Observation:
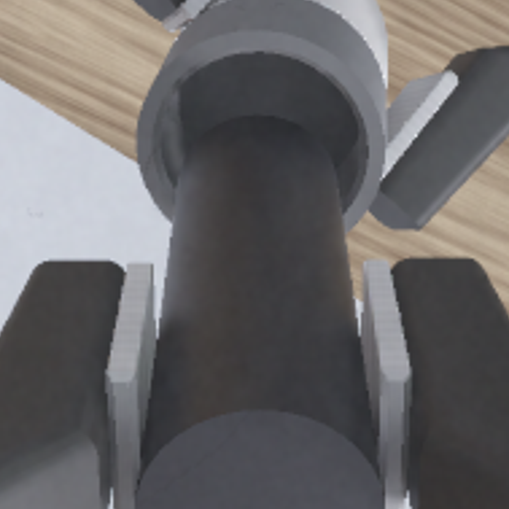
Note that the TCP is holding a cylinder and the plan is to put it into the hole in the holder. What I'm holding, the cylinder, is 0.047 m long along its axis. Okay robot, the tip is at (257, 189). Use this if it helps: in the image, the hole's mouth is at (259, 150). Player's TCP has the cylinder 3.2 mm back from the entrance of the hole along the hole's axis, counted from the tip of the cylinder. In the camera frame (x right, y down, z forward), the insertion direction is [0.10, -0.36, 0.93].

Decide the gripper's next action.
Tilt the cylinder's back end 6° left, pivoting on its tip. Shift the cylinder 2.5 mm towards the camera. Then guide it straight in.
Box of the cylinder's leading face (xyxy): [177, 115, 337, 260]
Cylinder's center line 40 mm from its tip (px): (259, 449)
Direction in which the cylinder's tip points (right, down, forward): [-0.01, -0.37, 0.93]
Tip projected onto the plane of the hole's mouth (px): (261, 175)
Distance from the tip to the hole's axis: 2.6 mm
